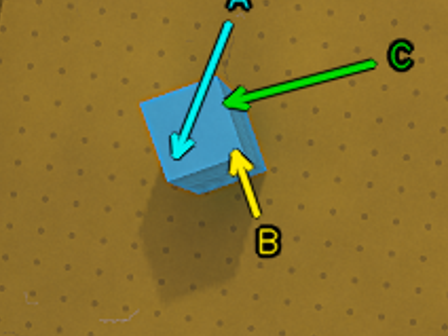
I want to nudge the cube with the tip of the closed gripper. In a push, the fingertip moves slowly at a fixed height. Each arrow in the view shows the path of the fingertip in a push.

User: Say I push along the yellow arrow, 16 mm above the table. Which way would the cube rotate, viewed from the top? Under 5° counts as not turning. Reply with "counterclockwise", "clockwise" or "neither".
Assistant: counterclockwise
